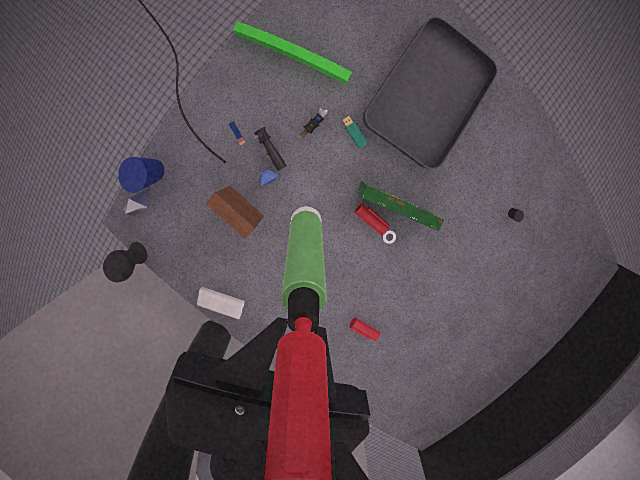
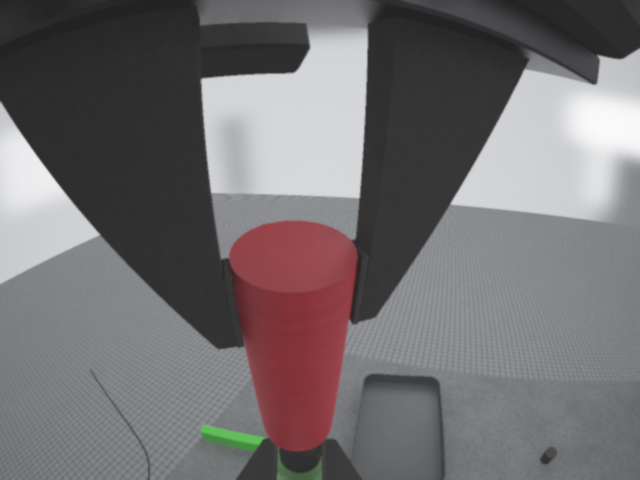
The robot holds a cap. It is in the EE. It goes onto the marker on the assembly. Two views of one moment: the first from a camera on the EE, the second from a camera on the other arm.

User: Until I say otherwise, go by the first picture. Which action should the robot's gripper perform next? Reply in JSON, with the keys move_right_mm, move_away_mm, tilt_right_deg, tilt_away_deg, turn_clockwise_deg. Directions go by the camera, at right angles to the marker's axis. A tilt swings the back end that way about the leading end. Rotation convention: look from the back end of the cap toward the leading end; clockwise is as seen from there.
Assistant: {"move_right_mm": 0.4, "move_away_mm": 0.2, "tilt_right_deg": 0, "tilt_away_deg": 0, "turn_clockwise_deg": 0}
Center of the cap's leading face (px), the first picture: [301, 346]
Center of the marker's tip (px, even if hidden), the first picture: [302, 342]
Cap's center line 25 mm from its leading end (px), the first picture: [300, 399]
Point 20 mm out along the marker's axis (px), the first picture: [301, 381]
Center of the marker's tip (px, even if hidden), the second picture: [299, 425]
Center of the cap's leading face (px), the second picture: [297, 421]
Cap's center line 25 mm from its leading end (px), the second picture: [295, 373]
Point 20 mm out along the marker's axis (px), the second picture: [298, 391]
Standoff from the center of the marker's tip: 3 mm
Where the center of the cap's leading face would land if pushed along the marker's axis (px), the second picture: [297, 425]
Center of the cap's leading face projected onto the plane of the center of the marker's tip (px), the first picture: [301, 341]
